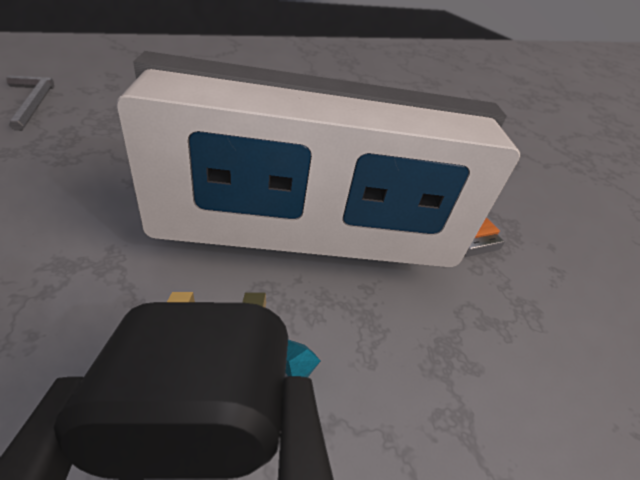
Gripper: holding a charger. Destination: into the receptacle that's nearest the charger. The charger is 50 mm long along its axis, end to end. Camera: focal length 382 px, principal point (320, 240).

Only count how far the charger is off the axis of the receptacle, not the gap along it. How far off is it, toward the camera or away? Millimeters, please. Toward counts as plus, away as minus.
-16.3 mm
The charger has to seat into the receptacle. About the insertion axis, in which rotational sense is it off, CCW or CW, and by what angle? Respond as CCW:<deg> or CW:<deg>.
CCW:7
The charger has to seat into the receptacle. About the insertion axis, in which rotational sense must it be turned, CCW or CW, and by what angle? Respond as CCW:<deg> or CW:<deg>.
CW:7
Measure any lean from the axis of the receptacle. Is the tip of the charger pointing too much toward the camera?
No
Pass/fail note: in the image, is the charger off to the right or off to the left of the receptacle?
Off to the left
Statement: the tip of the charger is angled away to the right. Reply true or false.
true
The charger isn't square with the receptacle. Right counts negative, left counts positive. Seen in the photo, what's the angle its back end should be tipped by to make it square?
-4°
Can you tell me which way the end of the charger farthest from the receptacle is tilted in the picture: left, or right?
Left
